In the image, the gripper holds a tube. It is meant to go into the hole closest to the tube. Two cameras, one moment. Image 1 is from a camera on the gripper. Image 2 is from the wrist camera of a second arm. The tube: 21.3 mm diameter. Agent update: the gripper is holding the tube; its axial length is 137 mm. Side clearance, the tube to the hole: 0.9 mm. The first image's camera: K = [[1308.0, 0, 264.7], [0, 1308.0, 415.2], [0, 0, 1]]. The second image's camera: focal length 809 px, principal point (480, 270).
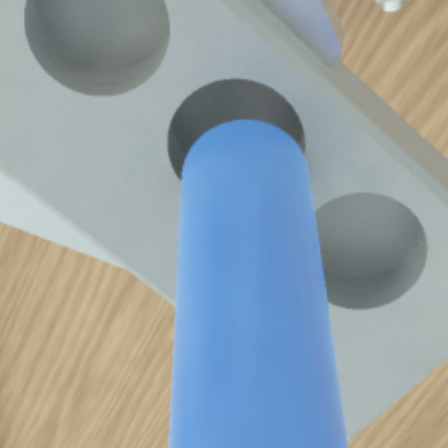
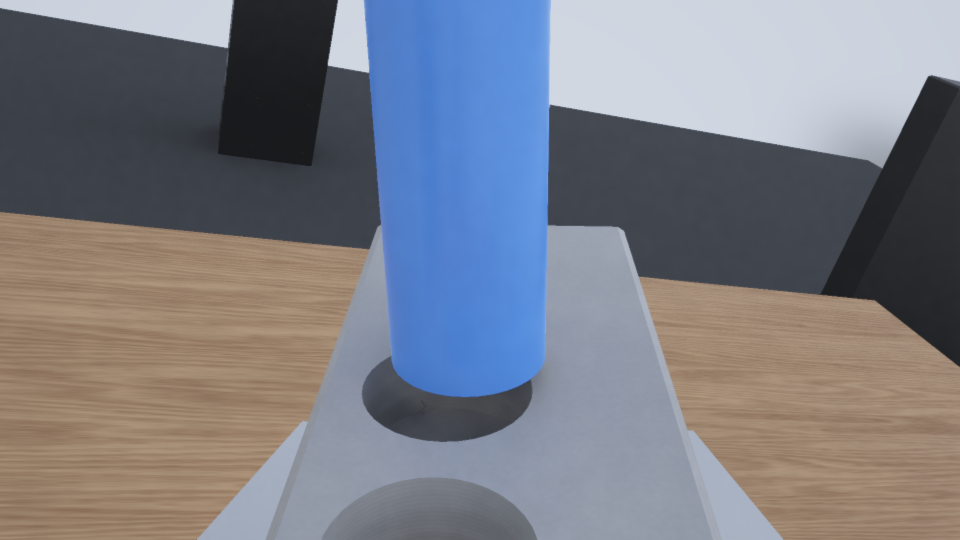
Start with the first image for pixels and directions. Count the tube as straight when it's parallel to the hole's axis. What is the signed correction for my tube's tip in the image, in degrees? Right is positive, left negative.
2°
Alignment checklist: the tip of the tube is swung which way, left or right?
left
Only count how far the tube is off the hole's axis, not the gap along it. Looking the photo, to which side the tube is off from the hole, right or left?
Right
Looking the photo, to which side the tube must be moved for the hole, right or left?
Left
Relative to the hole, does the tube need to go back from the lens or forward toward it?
Forward toward the lens, 4.9 mm.
